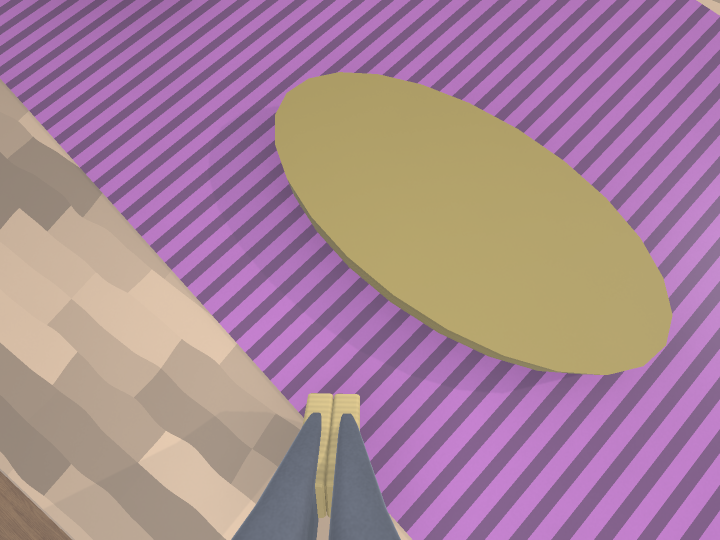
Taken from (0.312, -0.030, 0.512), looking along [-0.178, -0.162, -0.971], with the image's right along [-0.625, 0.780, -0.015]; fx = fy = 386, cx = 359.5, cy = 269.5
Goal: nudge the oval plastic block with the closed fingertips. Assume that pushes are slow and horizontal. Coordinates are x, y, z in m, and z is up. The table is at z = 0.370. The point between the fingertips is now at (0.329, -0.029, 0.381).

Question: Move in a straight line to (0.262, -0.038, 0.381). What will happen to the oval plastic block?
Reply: It slides along with almost no turn.
